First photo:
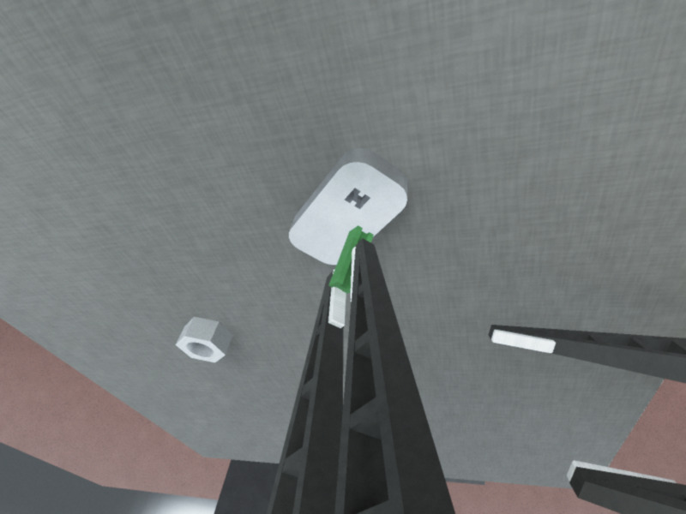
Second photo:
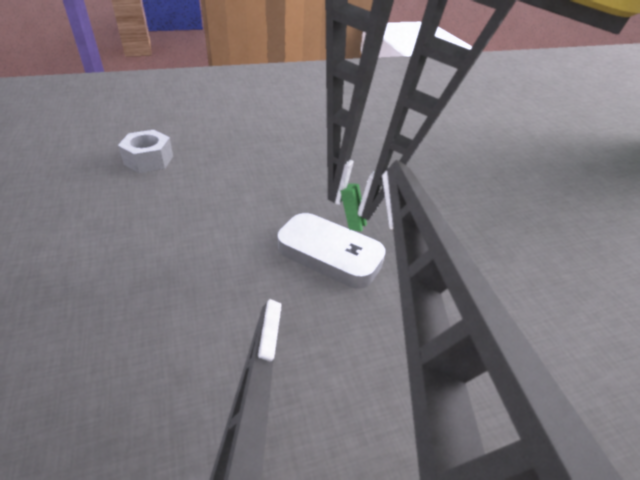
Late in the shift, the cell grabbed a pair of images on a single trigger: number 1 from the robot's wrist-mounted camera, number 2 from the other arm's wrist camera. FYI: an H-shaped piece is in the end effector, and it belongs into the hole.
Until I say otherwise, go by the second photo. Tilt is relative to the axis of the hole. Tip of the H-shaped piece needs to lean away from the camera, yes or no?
Yes

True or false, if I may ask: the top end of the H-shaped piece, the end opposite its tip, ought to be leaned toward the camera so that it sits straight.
True

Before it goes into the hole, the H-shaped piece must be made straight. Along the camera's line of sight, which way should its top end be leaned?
Toward the camera

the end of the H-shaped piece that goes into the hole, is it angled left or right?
right

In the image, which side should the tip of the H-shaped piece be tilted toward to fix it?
Left

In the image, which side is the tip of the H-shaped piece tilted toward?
Right

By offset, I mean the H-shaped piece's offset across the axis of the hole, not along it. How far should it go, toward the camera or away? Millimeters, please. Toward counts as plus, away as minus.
-4 mm
